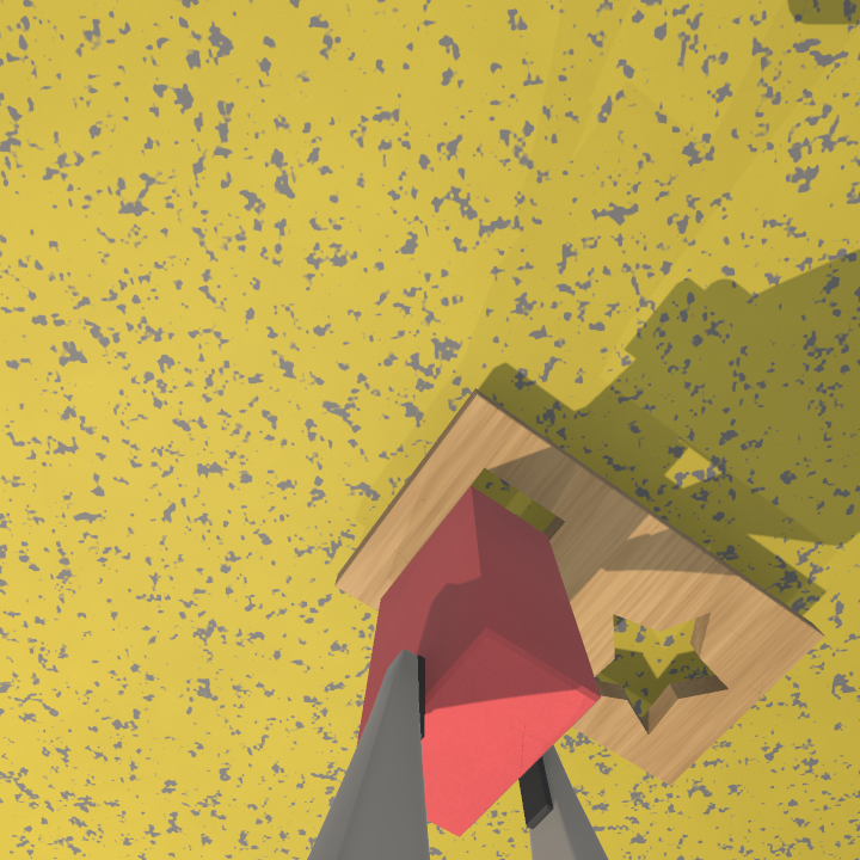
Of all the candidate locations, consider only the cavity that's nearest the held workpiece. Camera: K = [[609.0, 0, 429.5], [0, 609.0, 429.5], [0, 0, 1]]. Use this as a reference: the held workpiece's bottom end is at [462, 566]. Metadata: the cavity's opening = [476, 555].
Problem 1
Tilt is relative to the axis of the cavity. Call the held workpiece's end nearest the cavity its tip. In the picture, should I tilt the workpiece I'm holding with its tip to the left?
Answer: Yes
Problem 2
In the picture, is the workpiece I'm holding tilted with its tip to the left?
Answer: No
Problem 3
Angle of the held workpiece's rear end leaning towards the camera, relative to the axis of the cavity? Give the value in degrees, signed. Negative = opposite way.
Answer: -2
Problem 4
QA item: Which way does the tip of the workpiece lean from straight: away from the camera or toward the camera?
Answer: The tip leans 2° toward the camera.
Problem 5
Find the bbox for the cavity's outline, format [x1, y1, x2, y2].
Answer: [390, 467, 565, 636]
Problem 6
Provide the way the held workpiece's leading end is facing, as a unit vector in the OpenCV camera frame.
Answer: [0.02, -0.33, 0.94]
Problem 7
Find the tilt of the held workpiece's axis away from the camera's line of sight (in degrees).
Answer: 32
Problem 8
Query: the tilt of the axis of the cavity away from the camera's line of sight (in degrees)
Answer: 29
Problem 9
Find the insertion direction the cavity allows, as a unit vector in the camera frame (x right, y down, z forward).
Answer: [-0.01, -0.29, 0.96]
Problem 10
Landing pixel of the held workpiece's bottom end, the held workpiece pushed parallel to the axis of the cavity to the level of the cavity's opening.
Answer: [461, 558]
